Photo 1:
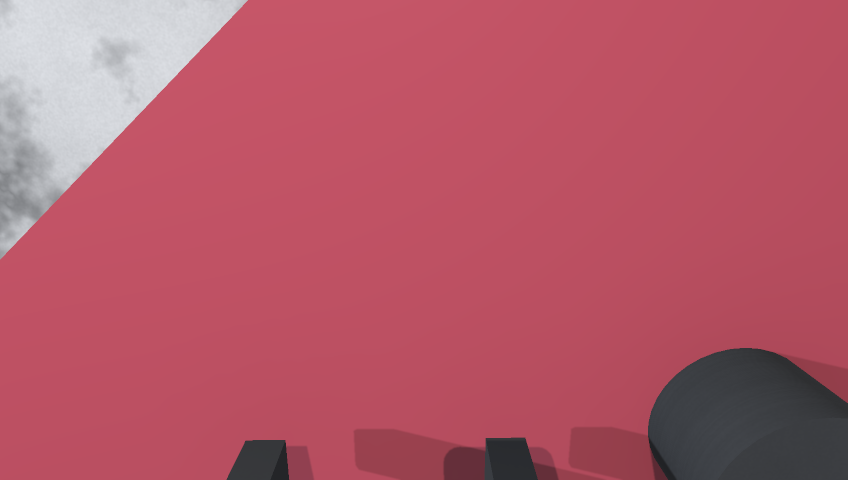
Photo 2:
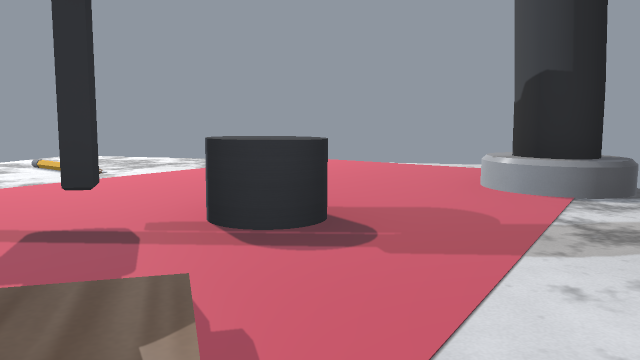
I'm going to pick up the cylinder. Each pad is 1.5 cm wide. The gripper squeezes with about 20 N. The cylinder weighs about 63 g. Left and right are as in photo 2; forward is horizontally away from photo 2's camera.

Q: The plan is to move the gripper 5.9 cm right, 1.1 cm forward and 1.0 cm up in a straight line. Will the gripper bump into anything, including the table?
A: Yes
